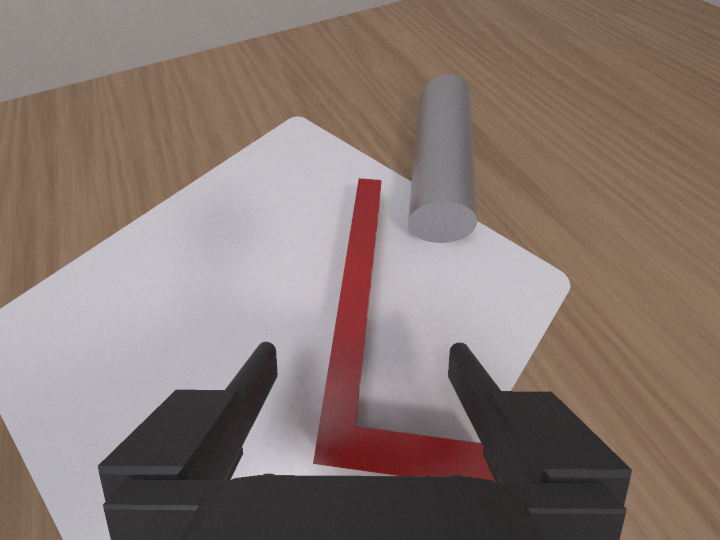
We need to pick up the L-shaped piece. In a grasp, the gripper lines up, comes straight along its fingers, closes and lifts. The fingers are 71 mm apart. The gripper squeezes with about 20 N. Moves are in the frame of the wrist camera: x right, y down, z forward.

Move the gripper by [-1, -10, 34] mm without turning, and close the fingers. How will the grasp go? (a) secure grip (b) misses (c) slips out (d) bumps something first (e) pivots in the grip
a

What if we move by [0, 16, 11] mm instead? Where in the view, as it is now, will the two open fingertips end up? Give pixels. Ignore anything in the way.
[284, 388] and [440, 388]
